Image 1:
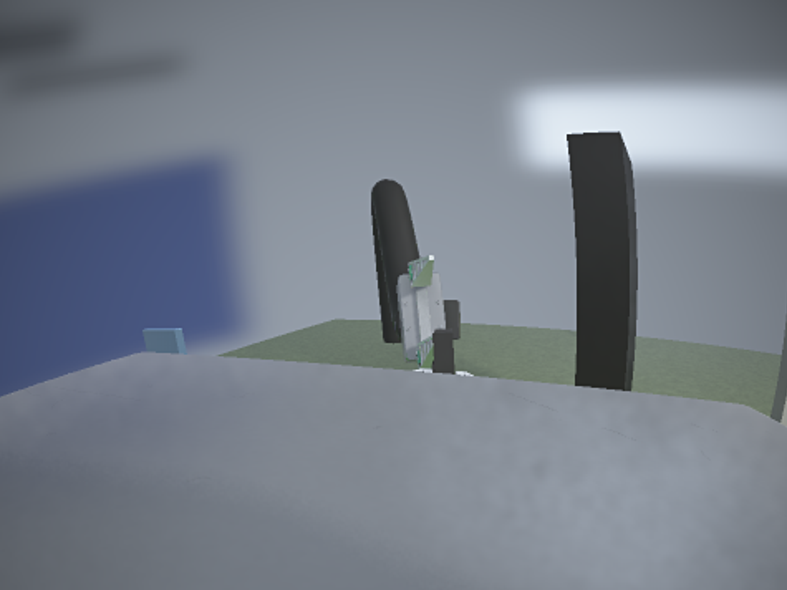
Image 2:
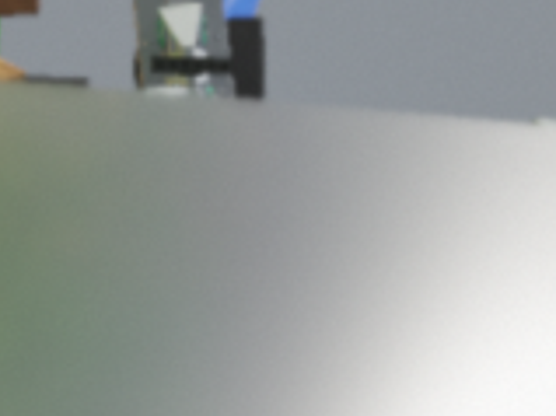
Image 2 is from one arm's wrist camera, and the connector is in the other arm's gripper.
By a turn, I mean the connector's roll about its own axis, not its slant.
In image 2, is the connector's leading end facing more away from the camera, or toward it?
Toward
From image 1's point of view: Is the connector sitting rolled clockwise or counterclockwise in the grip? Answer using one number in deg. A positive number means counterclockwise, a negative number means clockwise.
+8
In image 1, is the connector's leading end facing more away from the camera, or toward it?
Away
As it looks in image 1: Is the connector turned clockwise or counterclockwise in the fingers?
Counterclockwise
